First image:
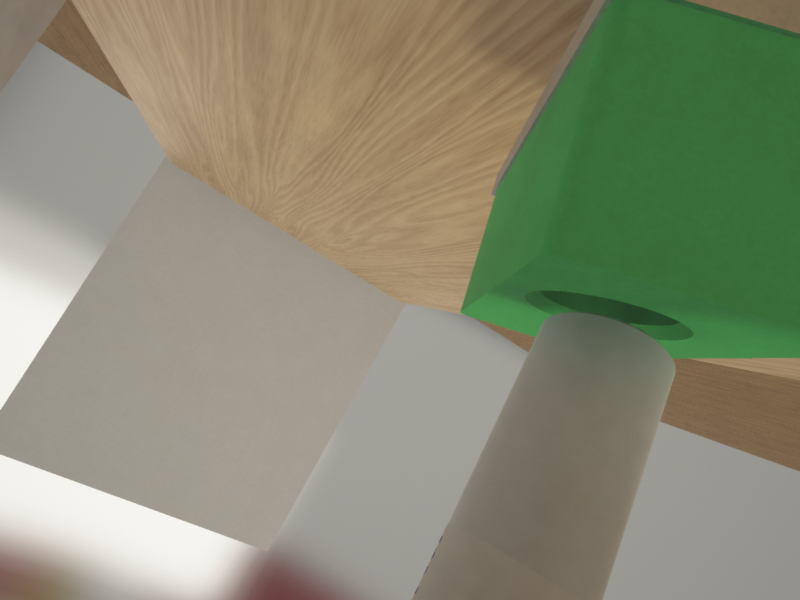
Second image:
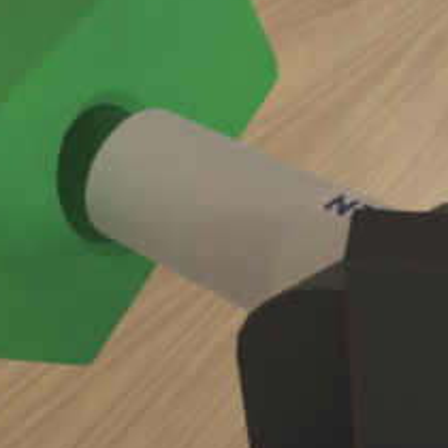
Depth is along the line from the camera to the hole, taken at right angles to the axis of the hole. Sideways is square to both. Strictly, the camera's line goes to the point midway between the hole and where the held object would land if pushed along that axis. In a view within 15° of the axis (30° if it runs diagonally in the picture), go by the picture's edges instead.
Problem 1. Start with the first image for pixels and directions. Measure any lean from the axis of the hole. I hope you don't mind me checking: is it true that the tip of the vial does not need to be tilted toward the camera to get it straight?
No
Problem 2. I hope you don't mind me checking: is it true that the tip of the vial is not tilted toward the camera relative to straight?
Yes
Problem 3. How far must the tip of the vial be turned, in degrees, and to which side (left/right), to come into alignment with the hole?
6 degrees, left
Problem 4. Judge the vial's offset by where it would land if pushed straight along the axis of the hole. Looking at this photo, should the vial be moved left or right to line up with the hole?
It should be moved left.
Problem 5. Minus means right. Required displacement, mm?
1.5 mm
